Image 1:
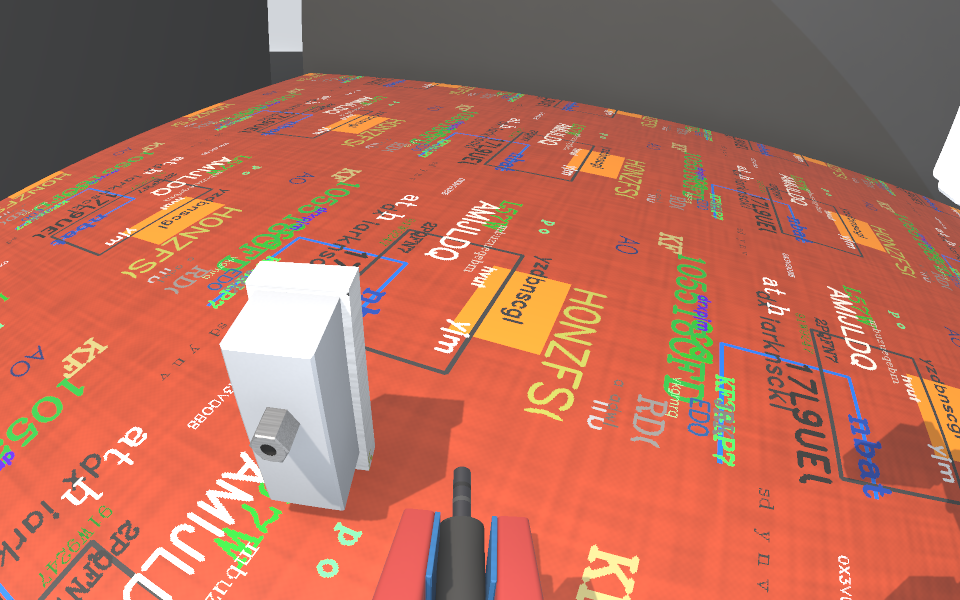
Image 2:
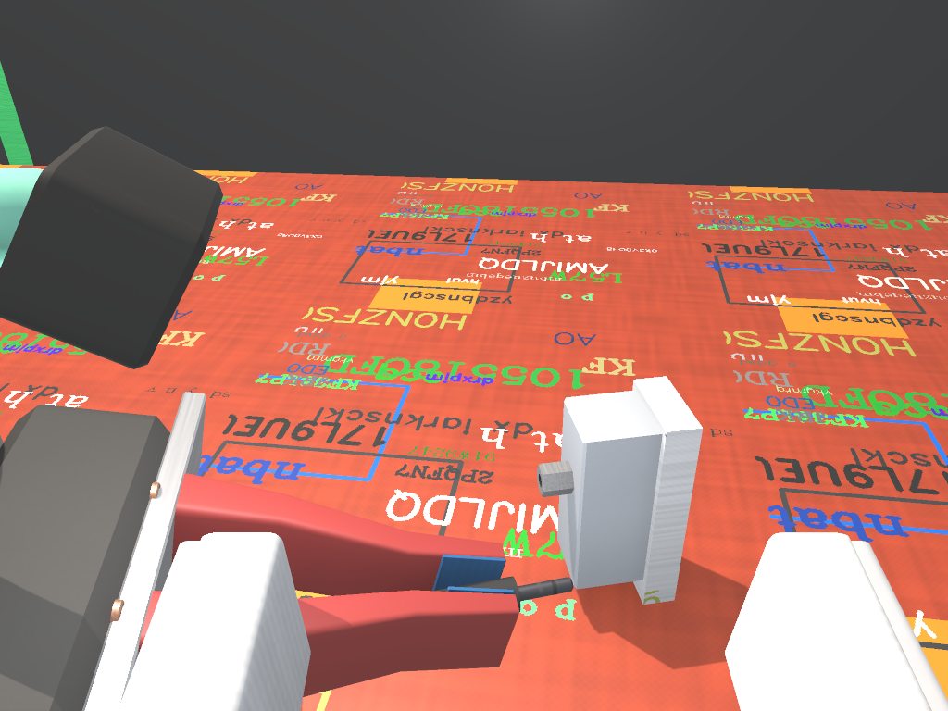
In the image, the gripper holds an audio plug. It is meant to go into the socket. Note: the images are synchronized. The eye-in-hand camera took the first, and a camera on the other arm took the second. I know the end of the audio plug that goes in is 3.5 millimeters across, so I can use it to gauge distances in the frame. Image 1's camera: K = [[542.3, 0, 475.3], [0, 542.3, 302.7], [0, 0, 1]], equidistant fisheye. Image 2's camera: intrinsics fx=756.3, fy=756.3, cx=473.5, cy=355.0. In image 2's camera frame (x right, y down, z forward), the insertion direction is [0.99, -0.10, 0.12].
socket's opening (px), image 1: (268, 450)
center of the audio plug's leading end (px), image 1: (462, 470)
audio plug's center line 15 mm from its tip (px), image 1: (461, 532)
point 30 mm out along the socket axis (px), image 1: (223, 565)
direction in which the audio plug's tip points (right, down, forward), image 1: [-0.01, -0.57, 0.82]
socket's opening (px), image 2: (540, 480)
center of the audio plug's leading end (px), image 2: (571, 583)
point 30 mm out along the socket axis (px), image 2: (438, 492)
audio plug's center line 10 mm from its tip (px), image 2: (532, 591)
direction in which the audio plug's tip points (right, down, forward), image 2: [0.98, -0.13, 0.17]
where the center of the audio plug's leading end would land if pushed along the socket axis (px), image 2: (580, 582)
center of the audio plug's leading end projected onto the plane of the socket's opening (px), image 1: (462, 461)
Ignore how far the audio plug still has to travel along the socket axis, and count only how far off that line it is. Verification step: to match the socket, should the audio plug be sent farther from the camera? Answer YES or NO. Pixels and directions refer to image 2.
YES
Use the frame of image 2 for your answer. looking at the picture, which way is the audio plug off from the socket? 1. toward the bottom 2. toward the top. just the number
1
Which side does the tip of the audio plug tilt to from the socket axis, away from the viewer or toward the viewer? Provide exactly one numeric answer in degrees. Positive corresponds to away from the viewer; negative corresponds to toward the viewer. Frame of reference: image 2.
2
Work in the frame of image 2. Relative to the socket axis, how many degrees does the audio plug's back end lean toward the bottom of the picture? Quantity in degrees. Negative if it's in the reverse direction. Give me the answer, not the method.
2
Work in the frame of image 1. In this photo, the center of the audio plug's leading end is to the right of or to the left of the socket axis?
right
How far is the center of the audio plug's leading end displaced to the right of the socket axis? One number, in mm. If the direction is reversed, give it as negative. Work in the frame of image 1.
40.8
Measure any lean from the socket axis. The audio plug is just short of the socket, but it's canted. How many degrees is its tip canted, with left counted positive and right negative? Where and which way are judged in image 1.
+3°
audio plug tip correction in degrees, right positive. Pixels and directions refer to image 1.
3
